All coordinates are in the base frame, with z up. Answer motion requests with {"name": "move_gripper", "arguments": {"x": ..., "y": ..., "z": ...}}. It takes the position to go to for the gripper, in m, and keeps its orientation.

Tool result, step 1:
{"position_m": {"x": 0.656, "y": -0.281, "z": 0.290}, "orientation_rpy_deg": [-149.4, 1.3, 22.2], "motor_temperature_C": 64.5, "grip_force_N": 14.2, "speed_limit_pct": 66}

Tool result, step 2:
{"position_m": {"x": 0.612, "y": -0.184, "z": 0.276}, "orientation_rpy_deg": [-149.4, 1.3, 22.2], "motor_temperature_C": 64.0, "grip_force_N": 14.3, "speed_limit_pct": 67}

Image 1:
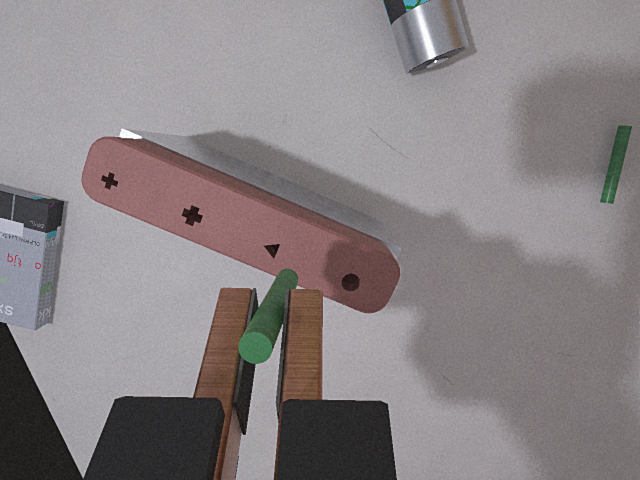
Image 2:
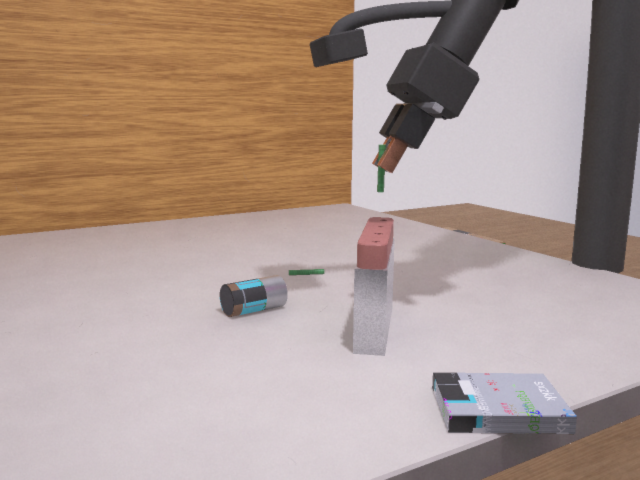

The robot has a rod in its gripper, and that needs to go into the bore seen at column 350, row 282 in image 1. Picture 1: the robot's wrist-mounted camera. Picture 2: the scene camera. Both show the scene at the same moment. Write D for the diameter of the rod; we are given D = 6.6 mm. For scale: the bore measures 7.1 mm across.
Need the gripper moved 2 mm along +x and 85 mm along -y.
{"name": "move_gripper", "arguments": {"x": 0.614, "y": -0.269, "z": 0.276}}
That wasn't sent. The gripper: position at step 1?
{"x": 0.656, "y": -0.281, "z": 0.290}
